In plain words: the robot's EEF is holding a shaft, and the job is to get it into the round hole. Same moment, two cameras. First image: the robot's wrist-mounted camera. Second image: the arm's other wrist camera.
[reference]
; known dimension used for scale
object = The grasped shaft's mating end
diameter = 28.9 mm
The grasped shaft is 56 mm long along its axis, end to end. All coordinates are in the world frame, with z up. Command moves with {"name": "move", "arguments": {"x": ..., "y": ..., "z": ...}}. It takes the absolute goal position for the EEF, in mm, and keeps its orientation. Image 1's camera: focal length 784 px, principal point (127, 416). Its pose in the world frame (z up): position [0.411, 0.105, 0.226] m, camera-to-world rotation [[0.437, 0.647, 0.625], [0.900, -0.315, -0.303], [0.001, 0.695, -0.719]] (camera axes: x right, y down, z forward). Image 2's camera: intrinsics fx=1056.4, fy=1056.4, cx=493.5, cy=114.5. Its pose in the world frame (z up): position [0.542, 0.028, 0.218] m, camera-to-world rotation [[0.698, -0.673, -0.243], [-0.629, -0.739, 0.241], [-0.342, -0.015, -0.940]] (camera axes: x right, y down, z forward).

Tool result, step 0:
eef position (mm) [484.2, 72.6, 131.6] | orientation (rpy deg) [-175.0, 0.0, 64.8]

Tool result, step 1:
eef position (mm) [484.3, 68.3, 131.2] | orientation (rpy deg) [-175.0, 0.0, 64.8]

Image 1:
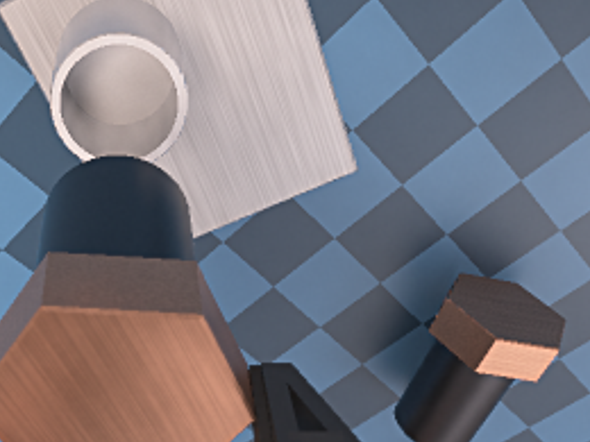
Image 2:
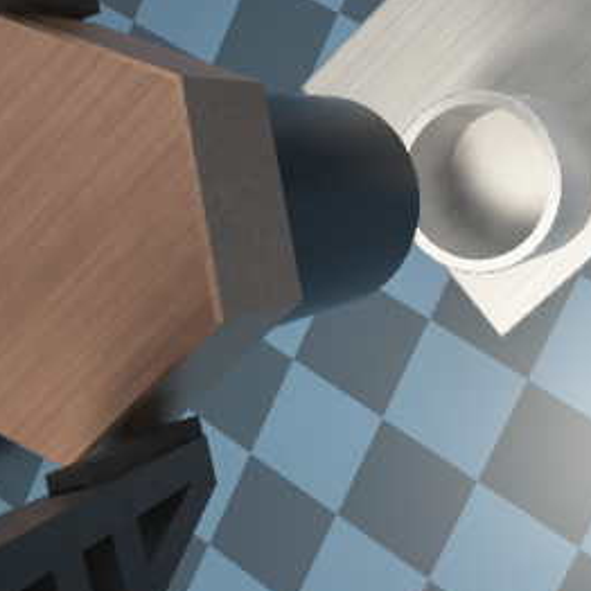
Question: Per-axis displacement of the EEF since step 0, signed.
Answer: [0.1, -4.3, -0.4]
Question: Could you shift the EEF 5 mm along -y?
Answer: {"name": "move", "arguments": {"x": 484.3, "y": 63.3, "z": 131.2}}
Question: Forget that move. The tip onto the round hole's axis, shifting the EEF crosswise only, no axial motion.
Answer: {"name": "move", "arguments": {"x": 484.4, "y": 68.2, "z": 131.2}}
